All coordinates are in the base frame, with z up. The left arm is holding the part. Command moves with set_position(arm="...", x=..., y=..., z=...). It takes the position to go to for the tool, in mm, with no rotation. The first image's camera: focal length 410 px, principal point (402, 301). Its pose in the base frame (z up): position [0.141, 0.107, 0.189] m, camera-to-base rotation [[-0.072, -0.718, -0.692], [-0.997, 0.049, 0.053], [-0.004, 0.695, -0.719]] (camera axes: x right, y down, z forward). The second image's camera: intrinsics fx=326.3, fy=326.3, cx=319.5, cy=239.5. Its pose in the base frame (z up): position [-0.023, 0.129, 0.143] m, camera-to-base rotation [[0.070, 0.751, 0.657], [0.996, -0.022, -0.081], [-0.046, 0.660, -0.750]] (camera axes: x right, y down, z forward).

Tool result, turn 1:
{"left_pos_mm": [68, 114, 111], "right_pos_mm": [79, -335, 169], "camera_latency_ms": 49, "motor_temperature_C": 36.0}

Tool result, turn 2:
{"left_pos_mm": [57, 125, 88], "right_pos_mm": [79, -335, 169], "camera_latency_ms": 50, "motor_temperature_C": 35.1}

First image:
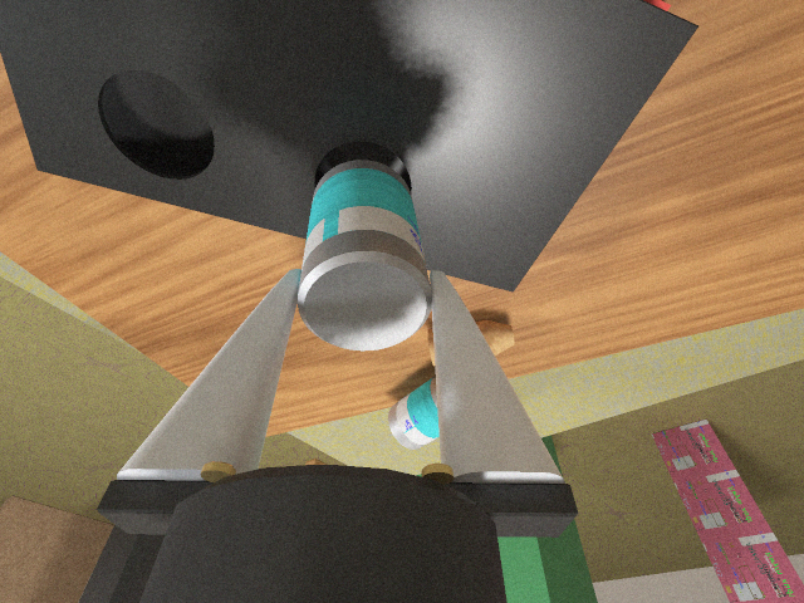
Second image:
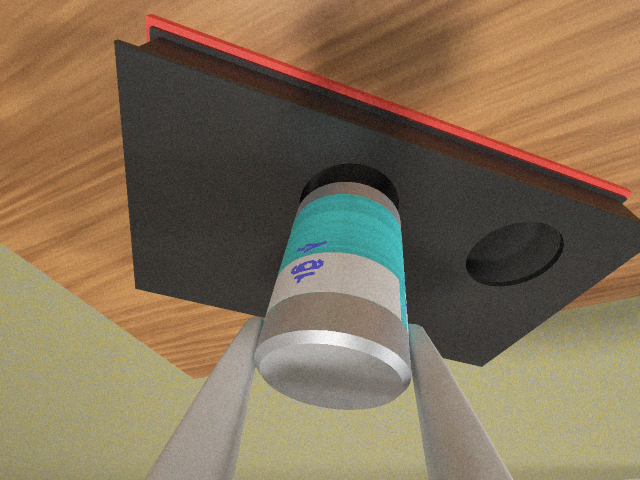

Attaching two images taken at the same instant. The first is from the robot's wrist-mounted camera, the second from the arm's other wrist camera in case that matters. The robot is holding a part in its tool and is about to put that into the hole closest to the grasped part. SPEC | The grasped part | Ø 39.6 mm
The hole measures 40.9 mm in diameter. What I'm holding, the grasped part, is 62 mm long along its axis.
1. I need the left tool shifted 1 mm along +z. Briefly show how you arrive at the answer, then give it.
Now at [57, 125, 88]
Move by [0, 0, 1]
x: 57 + 0 = 57
y: 125 + 0 = 125
z: 88 + 1 = 89
Answer: set_position(arm="left", x=57, y=125, z=89)
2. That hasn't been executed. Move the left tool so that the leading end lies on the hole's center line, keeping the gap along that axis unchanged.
set_position(arm="left", x=58, y=126, z=88)
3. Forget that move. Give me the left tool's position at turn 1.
[68, 114, 111]
